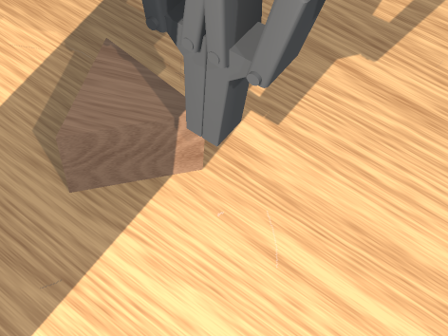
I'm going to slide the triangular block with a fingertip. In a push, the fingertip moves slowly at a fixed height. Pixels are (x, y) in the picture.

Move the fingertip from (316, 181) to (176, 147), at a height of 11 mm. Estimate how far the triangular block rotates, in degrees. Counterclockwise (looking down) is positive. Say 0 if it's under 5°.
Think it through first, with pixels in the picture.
In the picture, it goes mostly left.
The center of mass is at (125, 124). Projected to the push's height, it's at (126, 136).
The push's line passes through the center of mass.
Pushing left, through the center of mass, slides it with almost no turn.
Answer: 0
